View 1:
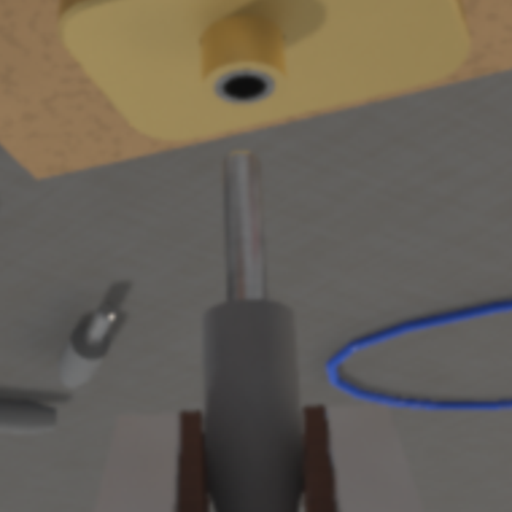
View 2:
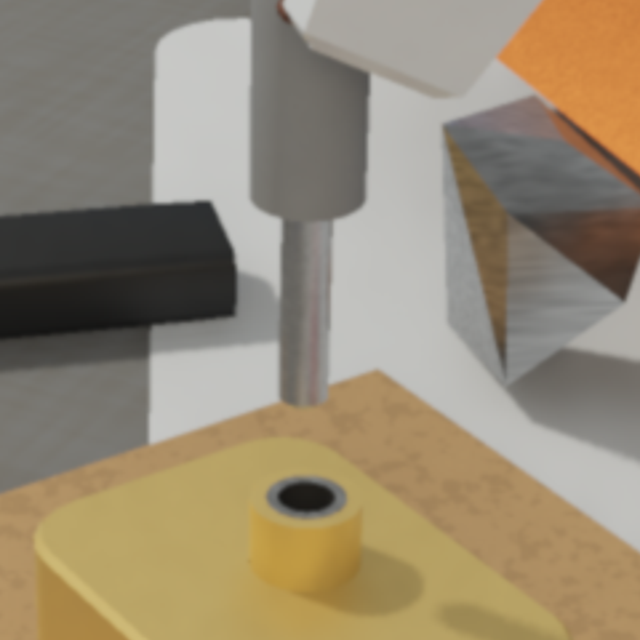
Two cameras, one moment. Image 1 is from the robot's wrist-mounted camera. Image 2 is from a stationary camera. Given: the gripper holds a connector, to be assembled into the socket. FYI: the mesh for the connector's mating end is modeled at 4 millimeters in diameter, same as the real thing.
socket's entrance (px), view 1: (244, 86)
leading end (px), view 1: (241, 157)
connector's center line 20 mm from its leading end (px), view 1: (249, 336)
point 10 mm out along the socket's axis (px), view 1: (249, 167)
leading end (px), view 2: (302, 401)
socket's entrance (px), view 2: (306, 497)
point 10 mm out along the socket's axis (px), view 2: (309, 391)
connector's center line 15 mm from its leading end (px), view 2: (306, 231)
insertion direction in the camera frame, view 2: [-0.04, 0.85, 0.52]
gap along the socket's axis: 8.7 mm
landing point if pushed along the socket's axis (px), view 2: (300, 493)
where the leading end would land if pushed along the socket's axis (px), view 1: (237, 88)
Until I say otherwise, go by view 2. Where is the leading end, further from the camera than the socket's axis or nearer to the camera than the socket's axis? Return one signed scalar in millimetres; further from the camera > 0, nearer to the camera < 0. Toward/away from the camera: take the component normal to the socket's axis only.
0.7
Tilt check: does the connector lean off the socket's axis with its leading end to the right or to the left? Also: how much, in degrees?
0°
